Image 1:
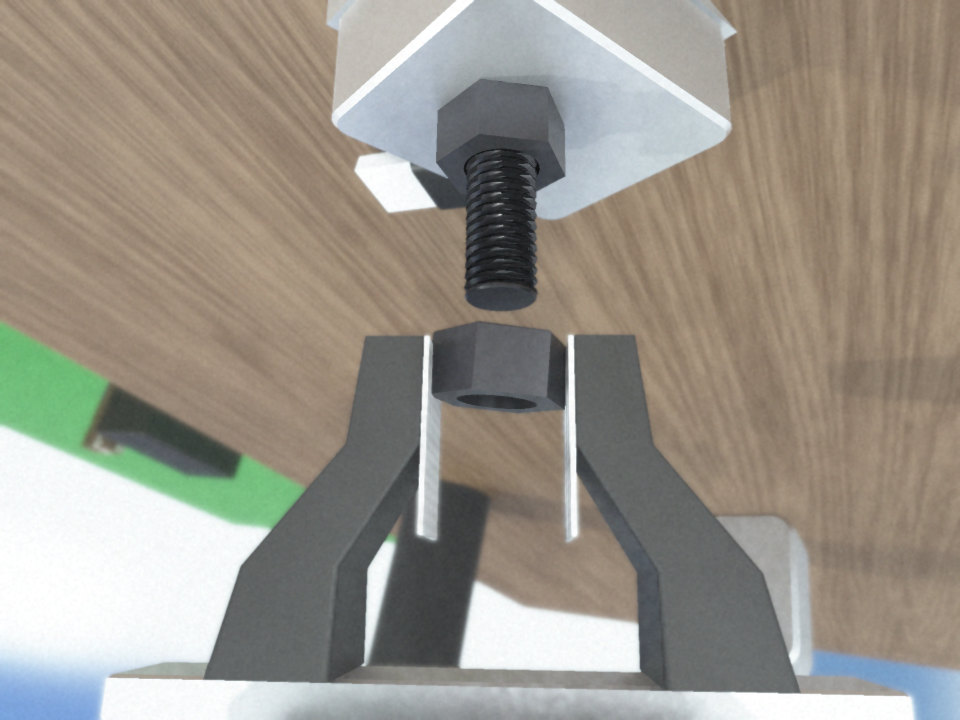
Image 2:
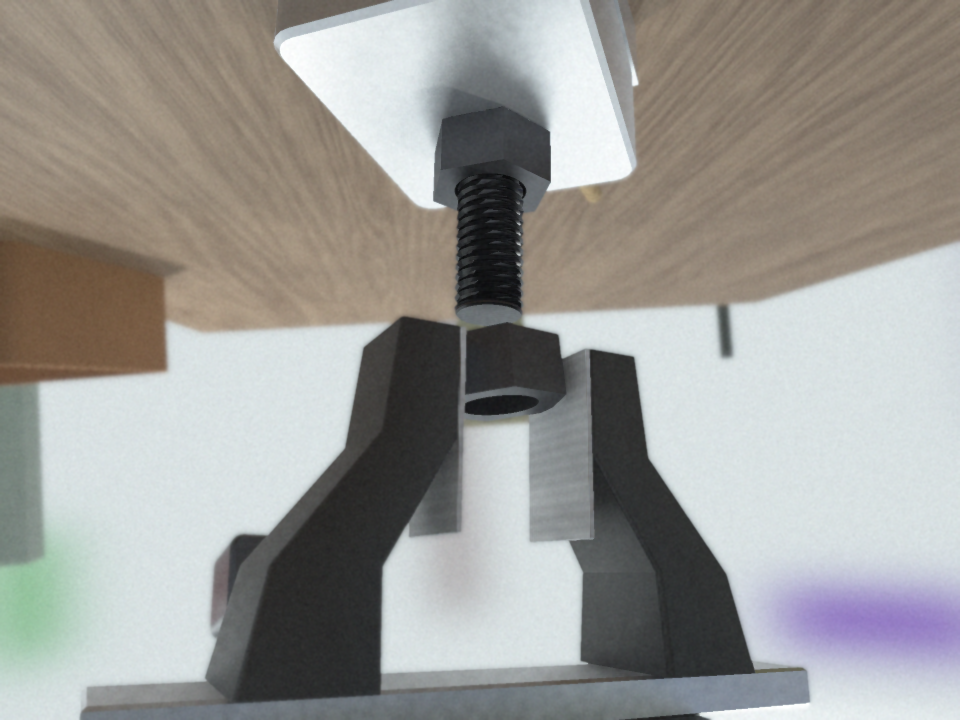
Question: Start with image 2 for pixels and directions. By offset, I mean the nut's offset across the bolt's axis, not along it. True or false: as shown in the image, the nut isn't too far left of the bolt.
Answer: True
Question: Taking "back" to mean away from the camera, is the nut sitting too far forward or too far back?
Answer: too far forward
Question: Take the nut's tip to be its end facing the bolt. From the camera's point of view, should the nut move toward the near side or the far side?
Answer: Toward the far side.
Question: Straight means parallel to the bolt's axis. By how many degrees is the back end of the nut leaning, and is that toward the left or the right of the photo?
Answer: 6°, toward the right.
